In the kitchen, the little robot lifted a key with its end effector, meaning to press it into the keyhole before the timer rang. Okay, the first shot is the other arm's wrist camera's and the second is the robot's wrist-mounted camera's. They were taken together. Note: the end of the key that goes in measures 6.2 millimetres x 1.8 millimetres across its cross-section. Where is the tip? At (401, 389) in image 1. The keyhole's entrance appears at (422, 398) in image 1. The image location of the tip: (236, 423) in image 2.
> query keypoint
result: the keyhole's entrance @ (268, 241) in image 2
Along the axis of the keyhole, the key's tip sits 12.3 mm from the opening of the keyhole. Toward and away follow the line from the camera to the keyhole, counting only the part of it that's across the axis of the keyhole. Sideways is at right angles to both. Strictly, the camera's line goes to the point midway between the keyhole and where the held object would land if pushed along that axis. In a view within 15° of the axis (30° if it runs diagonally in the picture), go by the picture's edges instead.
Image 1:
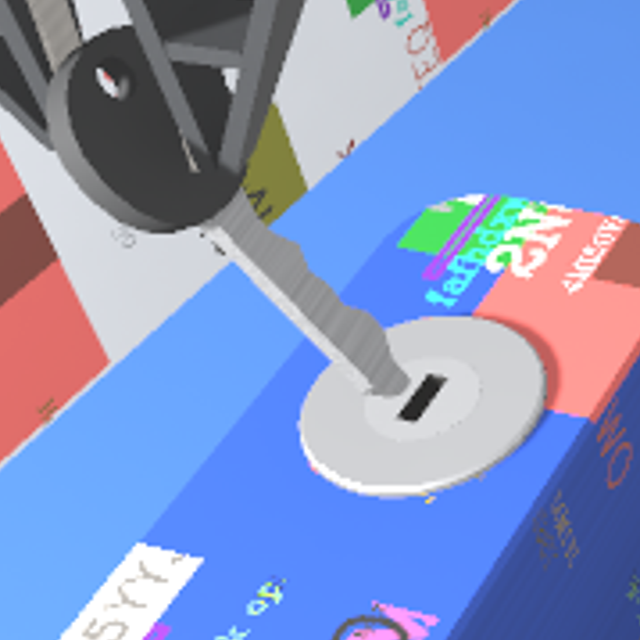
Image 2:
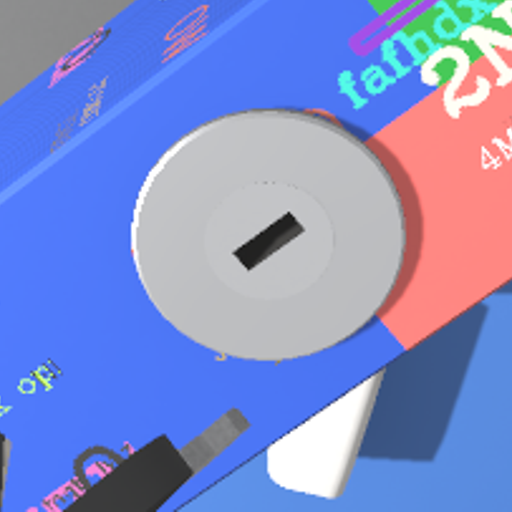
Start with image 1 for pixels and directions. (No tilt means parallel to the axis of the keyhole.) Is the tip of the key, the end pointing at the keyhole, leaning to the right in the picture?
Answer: Yes
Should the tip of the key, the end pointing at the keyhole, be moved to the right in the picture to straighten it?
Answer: No
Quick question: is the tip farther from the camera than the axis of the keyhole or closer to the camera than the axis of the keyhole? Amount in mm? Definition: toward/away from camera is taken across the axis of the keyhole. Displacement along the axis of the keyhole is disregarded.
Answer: 10.9 mm closer
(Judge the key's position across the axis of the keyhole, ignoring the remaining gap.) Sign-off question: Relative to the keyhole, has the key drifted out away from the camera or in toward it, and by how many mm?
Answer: In toward the camera, 10.9 mm
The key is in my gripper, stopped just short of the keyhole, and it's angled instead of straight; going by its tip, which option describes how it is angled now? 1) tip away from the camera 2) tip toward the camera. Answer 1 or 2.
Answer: 2
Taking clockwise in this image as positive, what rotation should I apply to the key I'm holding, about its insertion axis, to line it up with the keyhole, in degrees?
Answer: +8°
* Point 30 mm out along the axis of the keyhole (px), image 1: (347, 184)
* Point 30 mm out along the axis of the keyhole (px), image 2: (284, 454)
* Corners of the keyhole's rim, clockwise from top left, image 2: (232, 252), (289, 211), (305, 230), (248, 271)
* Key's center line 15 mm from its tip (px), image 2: (174, 472)
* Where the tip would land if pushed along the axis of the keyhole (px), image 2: (235, 341)
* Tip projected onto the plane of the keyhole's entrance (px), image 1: (431, 471)
